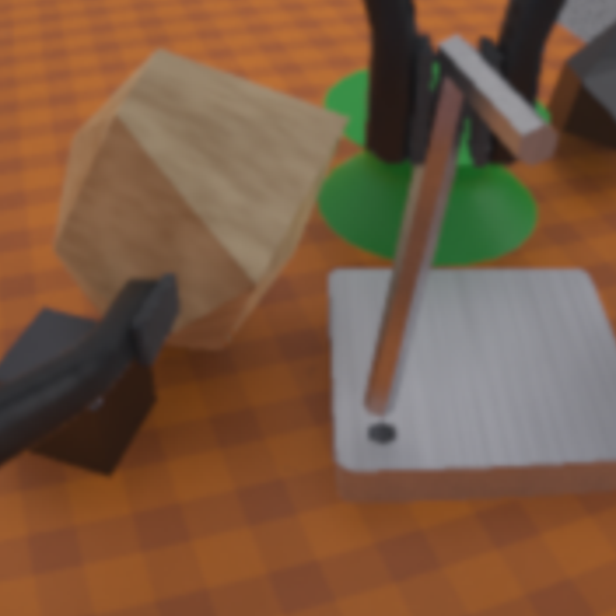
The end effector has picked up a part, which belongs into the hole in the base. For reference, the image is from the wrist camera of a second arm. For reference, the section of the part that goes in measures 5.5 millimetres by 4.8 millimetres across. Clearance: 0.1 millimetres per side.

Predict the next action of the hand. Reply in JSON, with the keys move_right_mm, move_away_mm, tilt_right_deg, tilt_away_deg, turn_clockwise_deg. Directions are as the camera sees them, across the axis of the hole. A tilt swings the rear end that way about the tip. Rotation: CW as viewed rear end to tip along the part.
{"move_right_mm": 1.0, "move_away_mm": -1.5, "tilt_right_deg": -7, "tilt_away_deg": -1, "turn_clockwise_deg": 15}
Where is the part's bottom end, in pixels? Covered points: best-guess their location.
(378, 407)
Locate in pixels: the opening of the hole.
(382, 433)
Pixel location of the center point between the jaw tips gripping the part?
(445, 156)
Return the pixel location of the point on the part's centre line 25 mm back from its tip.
(405, 292)
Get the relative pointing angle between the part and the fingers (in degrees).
7
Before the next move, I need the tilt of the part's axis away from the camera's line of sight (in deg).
46
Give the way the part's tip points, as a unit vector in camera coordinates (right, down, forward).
[-0.20, 0.83, 0.52]
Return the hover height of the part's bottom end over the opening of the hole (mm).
4.6
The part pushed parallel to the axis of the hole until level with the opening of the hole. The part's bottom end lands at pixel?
(376, 426)
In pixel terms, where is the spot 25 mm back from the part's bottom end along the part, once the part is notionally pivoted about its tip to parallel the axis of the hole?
(386, 292)
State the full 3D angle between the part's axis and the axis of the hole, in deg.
7
